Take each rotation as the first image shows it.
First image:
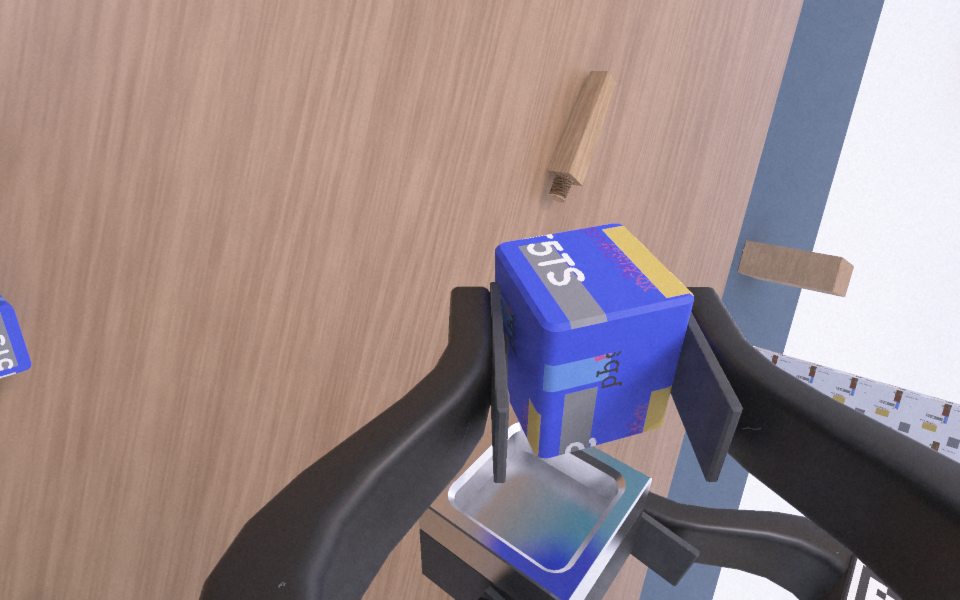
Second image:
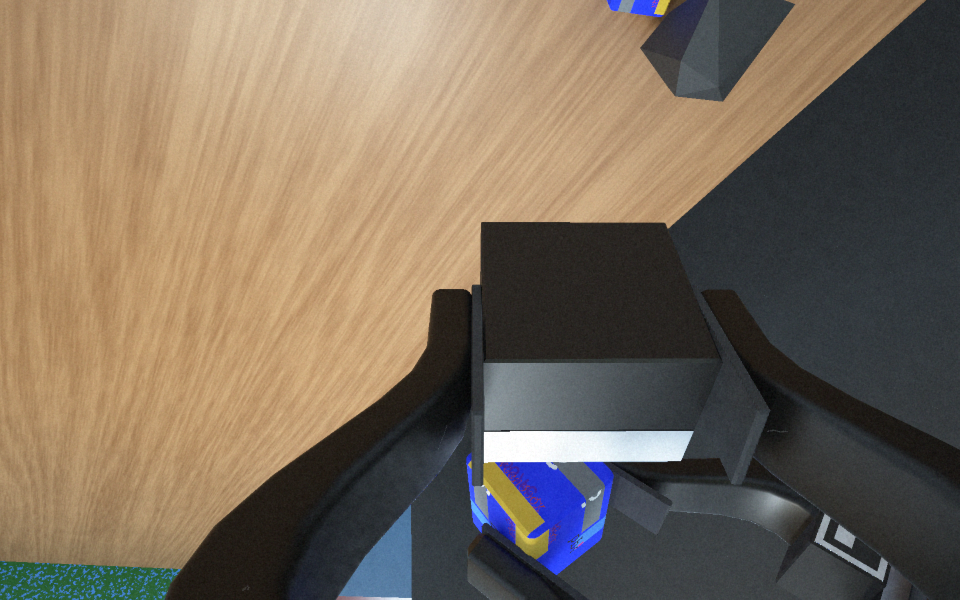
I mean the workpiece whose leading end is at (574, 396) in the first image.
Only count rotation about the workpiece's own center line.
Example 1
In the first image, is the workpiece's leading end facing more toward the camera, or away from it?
Away

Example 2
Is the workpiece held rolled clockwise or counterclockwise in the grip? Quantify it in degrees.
Counterclockwise, 17°
